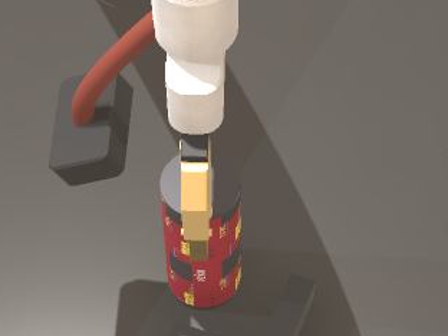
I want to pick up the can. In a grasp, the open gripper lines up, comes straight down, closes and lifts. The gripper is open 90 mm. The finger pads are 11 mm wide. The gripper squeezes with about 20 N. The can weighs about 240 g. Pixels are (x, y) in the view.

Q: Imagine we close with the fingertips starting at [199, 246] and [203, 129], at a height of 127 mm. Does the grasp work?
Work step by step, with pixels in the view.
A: Way in: clear.
The fingers overlap it by 7 mm from their tips.
Width at the pads: 52 mm
Once gripped, the pads press on it head-on.
Weight: about 240 g
Center of mass: [202, 233], 1 mm horizontally from the middle of where it's gripped
The pads can hold that.
Answer: Yes.
